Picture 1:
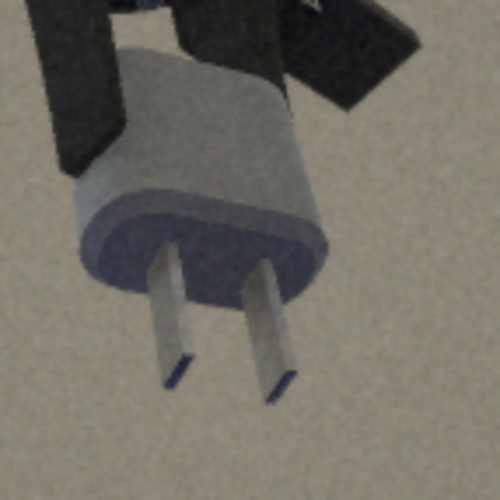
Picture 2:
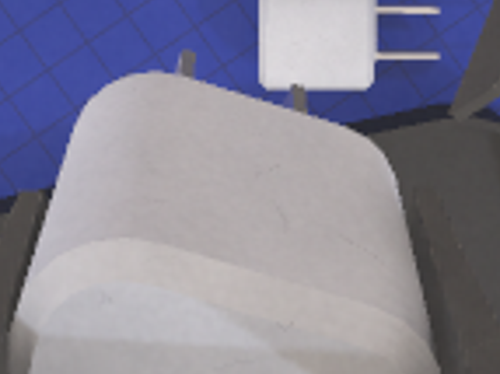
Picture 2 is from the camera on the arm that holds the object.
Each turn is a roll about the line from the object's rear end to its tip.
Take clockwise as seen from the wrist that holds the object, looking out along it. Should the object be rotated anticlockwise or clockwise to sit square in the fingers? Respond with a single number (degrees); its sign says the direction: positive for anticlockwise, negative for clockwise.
+19

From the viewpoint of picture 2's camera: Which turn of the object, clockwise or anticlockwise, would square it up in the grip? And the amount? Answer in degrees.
Anticlockwise, 19°
